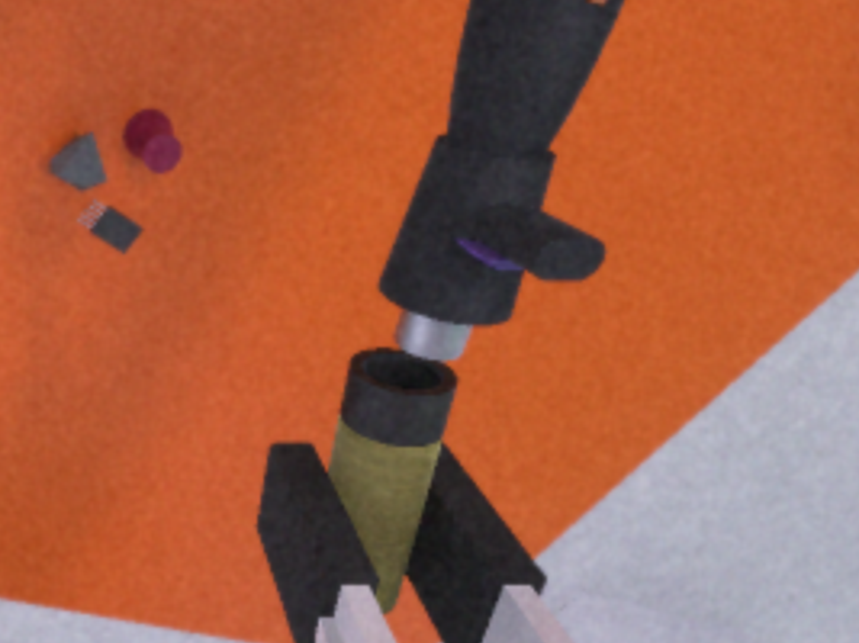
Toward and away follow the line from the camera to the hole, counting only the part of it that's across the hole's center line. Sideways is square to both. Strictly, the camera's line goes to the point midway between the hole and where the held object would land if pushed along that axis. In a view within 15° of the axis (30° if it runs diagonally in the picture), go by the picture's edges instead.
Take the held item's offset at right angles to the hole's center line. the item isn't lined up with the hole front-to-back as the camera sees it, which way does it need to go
back, away from the camera

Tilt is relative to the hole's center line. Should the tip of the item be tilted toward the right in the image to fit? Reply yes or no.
yes

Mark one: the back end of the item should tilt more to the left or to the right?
left

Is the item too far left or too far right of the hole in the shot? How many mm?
Right, 1.8 mm

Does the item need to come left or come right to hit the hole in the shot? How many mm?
Left, 1.8 mm
